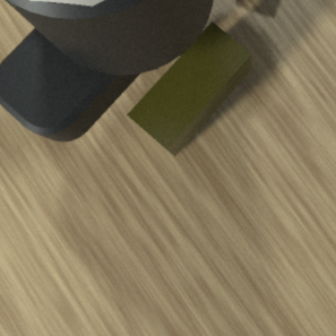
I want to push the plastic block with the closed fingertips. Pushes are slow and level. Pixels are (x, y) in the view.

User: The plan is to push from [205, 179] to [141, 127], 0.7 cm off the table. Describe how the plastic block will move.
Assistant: It slides, and turns clockwise by about 45° (seen from above).
